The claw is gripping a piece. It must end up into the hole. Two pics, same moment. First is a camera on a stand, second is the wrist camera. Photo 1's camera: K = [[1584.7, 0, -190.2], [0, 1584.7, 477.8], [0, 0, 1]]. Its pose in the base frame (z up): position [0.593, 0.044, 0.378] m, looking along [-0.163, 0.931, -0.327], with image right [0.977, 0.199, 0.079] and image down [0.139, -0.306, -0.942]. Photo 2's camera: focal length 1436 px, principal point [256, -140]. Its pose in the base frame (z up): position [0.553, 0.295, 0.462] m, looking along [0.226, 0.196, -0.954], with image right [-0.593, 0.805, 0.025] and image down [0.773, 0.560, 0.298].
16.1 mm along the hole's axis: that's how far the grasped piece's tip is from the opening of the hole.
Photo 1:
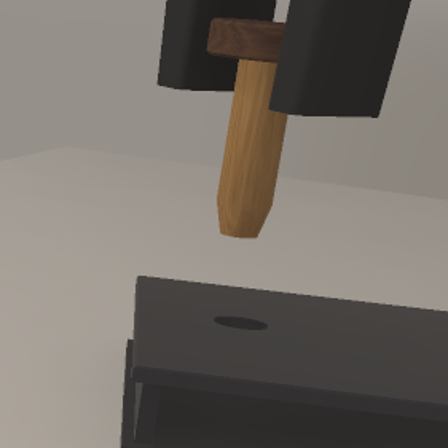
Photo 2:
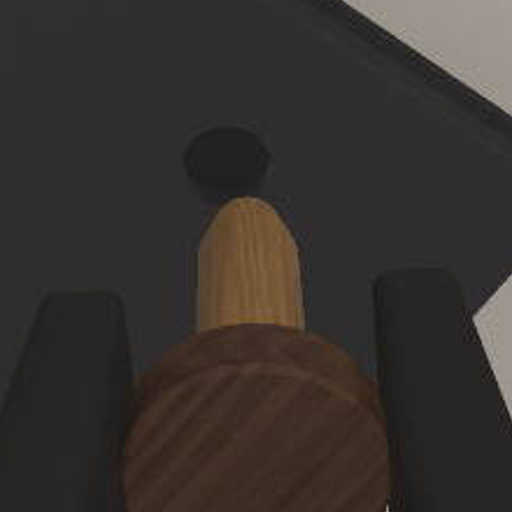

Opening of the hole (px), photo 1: [240, 322]
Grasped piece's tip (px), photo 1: [238, 234]
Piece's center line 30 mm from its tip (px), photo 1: [267, 66]
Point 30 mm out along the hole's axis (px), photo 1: [268, 160]
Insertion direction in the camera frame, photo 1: [-0.08, 0.94, 0.33]
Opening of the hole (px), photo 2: [226, 166]
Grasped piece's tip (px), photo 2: [246, 225]
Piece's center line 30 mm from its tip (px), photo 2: [253, 421]
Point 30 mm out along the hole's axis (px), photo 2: [228, 326]
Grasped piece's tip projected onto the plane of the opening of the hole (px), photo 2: [244, 149]
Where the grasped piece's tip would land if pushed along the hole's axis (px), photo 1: [224, 320]
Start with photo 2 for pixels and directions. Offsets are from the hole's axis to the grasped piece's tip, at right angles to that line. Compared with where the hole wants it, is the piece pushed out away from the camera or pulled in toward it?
Pulled in
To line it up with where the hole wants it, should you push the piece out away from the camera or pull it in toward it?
Push out
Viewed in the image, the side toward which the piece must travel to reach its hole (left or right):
Left
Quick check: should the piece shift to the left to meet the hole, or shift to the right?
It should shift to the left.
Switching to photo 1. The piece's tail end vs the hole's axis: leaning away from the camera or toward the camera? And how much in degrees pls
0.0°
